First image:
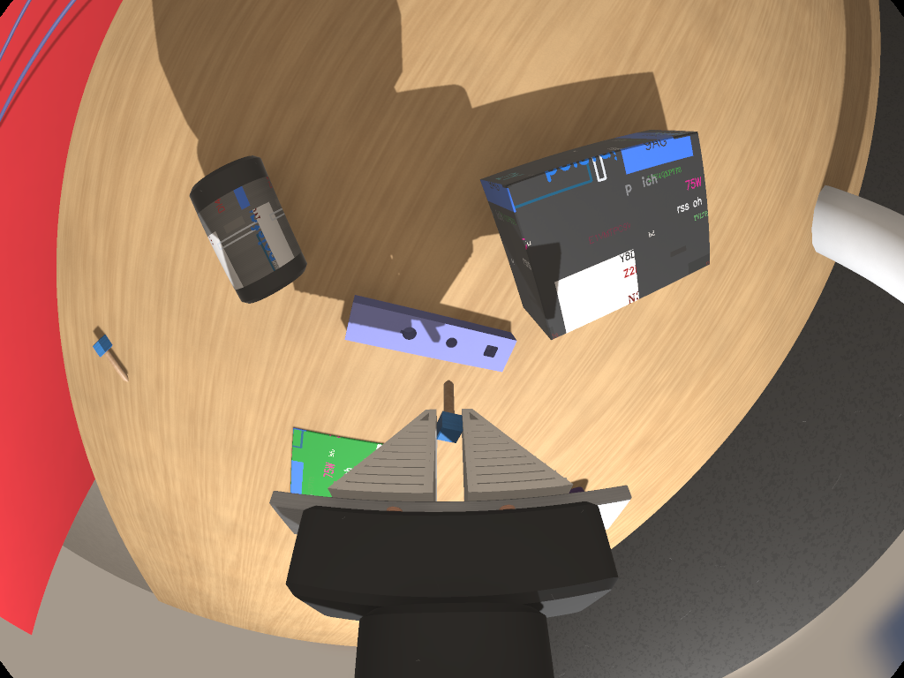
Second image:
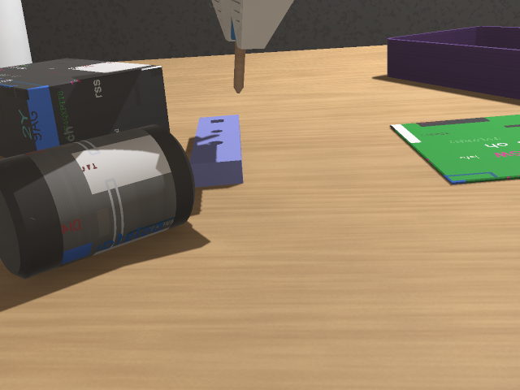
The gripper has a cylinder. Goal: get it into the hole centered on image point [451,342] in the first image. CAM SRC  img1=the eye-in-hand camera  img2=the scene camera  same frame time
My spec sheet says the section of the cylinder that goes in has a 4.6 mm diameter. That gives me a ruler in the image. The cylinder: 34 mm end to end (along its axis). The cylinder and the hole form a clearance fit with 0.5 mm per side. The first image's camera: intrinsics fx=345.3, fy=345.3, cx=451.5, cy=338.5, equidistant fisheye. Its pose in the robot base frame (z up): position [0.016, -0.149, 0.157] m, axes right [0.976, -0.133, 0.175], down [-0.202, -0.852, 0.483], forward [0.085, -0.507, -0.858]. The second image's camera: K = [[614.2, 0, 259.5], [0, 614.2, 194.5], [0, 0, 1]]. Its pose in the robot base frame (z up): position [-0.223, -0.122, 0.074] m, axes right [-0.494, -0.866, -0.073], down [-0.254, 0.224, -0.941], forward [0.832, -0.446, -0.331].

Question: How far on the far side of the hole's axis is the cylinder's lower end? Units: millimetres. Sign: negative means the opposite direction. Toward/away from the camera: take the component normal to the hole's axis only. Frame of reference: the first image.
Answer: 9.4
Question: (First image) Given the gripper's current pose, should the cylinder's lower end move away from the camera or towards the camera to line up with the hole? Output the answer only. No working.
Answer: towards
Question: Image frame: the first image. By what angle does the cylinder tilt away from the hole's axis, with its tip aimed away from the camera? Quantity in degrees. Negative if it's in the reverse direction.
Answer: -2.4
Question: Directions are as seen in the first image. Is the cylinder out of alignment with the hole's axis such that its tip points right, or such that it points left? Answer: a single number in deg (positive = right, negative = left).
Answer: 9.9
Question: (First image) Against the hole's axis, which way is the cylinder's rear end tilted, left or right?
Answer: left
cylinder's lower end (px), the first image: (448, 380)
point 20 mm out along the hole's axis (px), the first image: (459, 364)
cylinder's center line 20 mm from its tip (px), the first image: (449, 411)
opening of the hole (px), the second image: (216, 131)
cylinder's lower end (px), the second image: (238, 92)
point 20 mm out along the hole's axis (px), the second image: (211, 88)
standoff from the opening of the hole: 17.0 mm
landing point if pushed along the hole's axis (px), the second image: (241, 129)
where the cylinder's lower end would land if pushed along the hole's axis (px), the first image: (443, 361)
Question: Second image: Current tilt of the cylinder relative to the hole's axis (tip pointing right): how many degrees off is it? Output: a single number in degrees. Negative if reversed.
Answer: -7.3
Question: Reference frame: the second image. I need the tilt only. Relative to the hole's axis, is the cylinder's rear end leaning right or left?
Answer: right
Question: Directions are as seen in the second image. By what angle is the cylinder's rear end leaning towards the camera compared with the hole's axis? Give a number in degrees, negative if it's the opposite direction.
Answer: 7.2
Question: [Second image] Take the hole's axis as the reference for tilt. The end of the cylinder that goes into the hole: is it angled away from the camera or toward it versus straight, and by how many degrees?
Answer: Away from the camera, 7.2°
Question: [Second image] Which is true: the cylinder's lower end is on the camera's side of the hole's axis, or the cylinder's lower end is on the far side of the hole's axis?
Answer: camera's side
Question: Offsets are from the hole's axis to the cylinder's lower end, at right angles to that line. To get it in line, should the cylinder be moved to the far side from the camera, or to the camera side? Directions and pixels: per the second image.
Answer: To the far side from the camera, 0.9 mm.
